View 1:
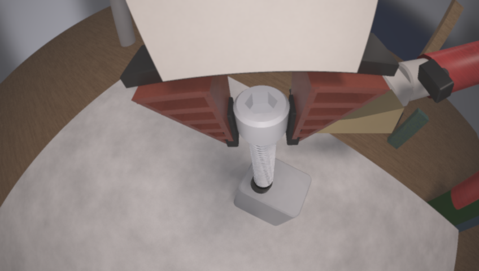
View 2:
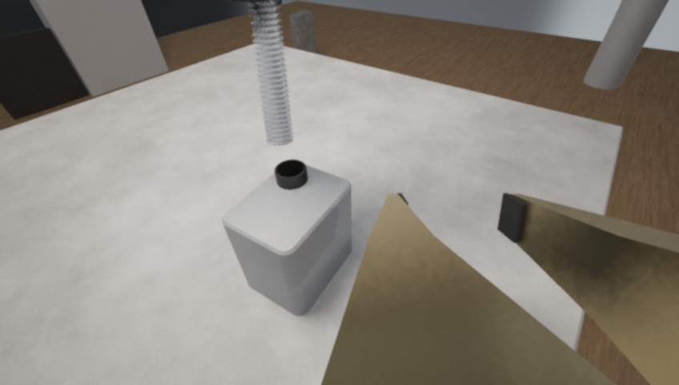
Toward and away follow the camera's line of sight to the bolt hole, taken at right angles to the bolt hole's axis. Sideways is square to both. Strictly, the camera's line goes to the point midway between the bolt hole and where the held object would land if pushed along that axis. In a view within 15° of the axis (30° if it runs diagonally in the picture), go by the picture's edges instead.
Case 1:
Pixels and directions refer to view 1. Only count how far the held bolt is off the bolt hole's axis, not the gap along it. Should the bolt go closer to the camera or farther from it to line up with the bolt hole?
Farther

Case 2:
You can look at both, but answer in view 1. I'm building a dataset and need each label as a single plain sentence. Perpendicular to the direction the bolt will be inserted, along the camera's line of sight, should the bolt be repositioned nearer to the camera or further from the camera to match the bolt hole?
It should be repositioned further from the camera.

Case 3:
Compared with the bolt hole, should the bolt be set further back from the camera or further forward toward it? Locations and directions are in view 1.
Further back

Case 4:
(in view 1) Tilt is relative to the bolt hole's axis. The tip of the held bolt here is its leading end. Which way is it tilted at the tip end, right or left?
right

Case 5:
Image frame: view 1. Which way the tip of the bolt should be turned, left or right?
It should be turned to the left.

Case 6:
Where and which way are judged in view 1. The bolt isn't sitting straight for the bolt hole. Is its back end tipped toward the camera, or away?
Toward

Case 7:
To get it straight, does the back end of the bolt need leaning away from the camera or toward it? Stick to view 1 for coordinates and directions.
Away from the camera
